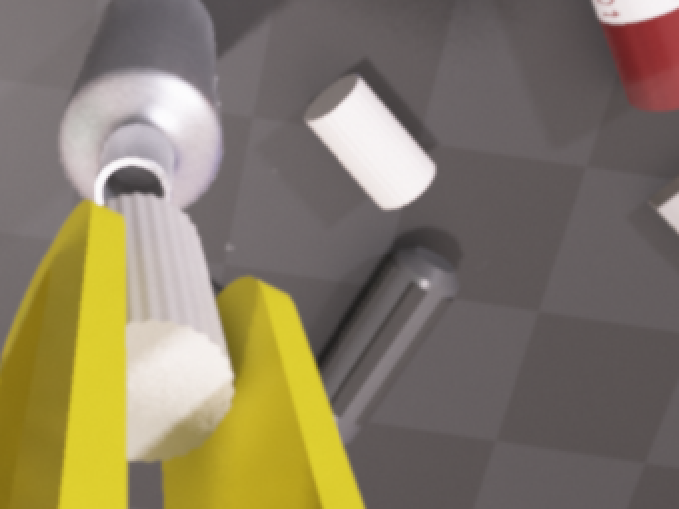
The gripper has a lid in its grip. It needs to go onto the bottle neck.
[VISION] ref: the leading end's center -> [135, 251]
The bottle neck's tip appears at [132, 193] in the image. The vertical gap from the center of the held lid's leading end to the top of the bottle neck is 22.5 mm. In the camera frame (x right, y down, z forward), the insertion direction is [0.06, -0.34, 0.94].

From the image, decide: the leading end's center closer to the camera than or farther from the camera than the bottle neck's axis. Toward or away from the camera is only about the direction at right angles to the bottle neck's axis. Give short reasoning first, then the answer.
Leading end at [135, 251], bottle neck at [132, 193]
Gap along the axis ≈ 22.5 mm
Pushed straight on, it lands at [144, 178]
Its miss has a component of 16.4 px closer to the camera
Scale that way ≈ 6.46 px/mm
Offset = 16.4 / 6.46 = 2.5 mm
=> closer

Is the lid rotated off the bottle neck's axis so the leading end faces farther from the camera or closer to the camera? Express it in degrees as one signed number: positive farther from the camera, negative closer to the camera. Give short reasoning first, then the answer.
If it were straight, the lid would be seen about 28° from end-on
It's seen about 27° from end-on
Its rear end leans 28 - 27 = 1° closer to the camera, so its leading end points farther from the camera
=> 1

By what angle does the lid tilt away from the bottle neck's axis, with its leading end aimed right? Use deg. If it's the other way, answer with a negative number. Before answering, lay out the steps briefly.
Leading end at [135, 251]
20 mm back along its center line: [145, 345]
If it were straight, that would be at [124, 345]
The difference has a component of 20.7 px right
At about 10.08 px/mm, that's 20.7 / 10.08 = 2.1 mm
Its rear end leans asin(2.1 / 20) = 6° that way, so its leading end points left
=> -6

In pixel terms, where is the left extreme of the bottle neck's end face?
[94, 188]

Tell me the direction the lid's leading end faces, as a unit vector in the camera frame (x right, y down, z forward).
[-0.05, -0.34, 0.94]

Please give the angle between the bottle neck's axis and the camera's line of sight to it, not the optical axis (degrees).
24 degrees

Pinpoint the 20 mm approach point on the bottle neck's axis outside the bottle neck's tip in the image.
[122, 259]

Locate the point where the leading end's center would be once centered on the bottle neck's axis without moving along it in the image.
[121, 269]

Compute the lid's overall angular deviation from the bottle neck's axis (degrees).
6 degrees
